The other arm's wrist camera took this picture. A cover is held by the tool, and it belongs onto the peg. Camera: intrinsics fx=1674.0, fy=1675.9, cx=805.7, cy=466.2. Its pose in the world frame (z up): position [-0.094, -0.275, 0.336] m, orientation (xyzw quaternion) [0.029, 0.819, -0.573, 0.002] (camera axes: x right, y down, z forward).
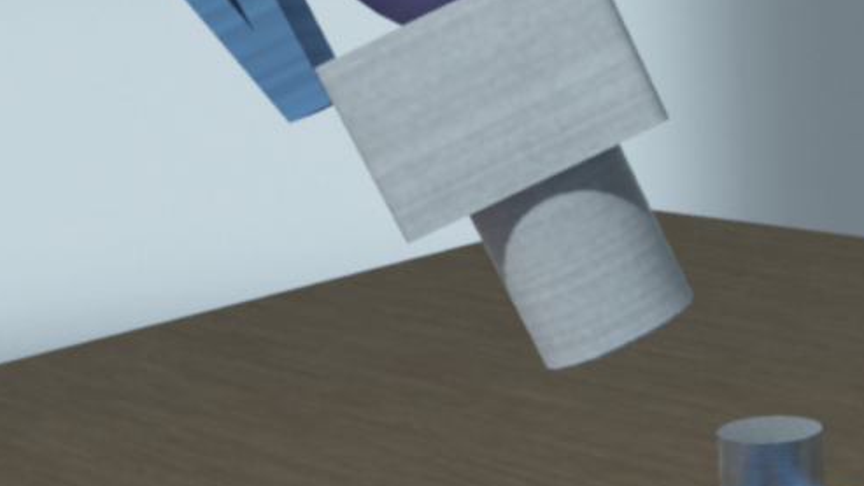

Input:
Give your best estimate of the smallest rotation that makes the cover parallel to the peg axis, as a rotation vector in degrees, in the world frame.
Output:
[1, -22, -2]
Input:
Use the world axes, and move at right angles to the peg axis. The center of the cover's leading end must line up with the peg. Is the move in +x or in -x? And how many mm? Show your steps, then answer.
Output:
Move right ≈ 14.1 mm, along [-1.00, -0.04, 0.00]
Move away from the camera ≈ 0.1 mm, along [0.04, -1.00, -0.07]
x: 14.1 × -1.0 + 0.1 × 0.04 = -14.1 mm
=> 14.1 mm -x
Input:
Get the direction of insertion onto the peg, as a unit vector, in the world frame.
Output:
[0.00, 0.07, -1.00]
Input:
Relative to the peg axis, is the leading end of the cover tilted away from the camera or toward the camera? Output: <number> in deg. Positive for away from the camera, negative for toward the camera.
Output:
0
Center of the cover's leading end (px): [620, 332]
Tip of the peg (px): [769, 429]
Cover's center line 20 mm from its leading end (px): [527, 144]
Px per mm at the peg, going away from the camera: 2.6
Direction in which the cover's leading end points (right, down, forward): [0.41, 0.86, 0.29]
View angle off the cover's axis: 80°
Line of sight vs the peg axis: 75°
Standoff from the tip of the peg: 10.7 mm
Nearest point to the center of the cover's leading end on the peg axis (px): [764, 324]
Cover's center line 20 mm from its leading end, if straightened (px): [605, 125]
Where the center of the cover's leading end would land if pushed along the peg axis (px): [629, 438]
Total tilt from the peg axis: 22°
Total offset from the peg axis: 14.1 mm
